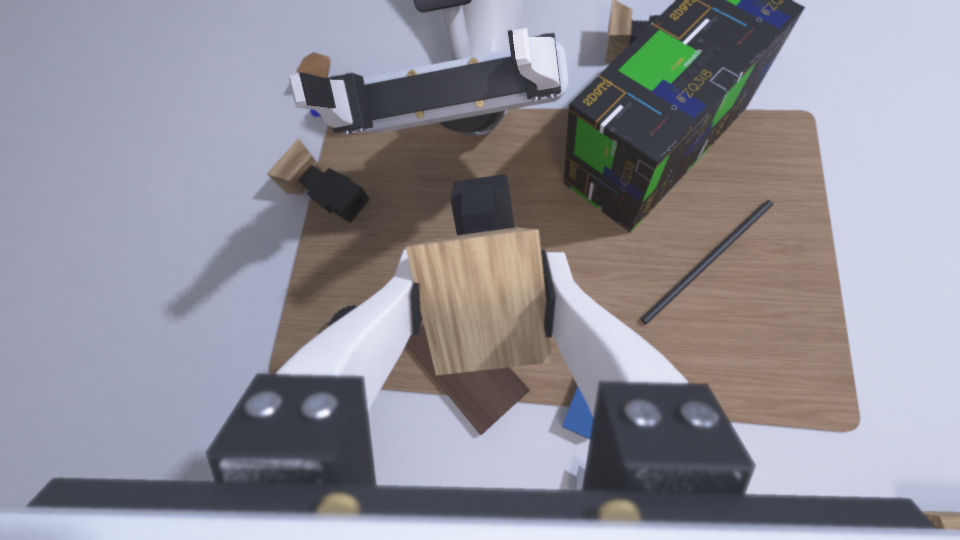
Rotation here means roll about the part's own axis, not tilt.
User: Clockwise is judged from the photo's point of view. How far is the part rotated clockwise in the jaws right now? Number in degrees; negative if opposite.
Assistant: -9
